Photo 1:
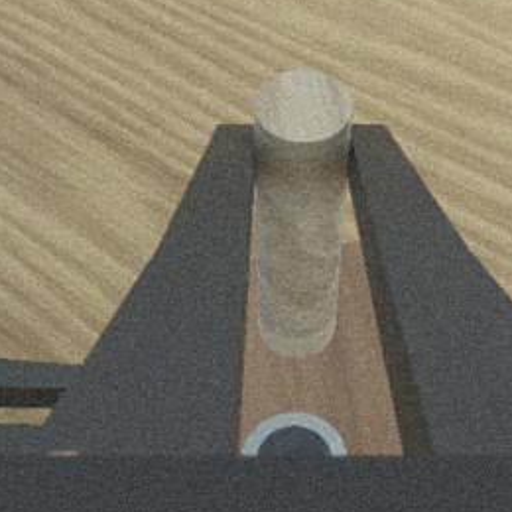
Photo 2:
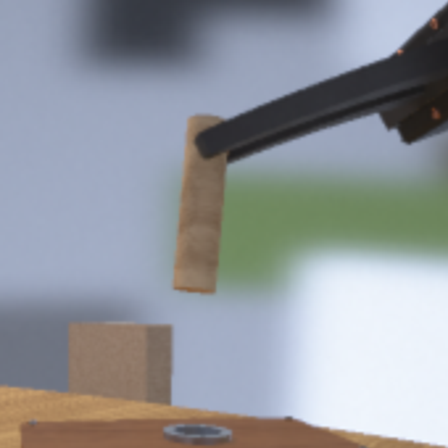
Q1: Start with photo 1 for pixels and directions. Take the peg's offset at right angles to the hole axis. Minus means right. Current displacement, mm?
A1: -2.7 mm

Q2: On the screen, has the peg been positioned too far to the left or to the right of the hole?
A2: It has been positioned too far to the right.

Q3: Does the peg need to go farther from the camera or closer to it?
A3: Closer to the camera, by 2.5 mm.

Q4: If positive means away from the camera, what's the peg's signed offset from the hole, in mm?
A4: +2.5 mm

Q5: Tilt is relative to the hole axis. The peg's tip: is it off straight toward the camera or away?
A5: Away, by 5°.

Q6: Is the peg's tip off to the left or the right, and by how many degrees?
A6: The left, 3°

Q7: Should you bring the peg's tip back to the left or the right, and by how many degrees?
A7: The right, 3°
